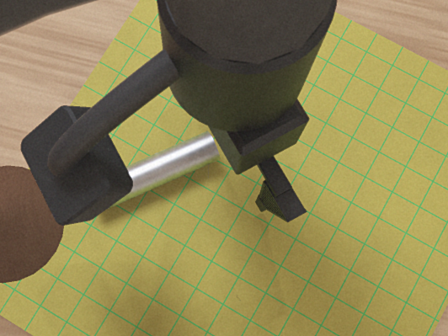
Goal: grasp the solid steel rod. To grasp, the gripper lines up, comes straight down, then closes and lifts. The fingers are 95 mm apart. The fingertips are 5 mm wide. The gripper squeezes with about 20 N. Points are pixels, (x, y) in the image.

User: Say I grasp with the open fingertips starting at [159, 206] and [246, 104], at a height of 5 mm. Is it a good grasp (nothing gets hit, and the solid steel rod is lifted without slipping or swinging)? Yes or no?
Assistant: No
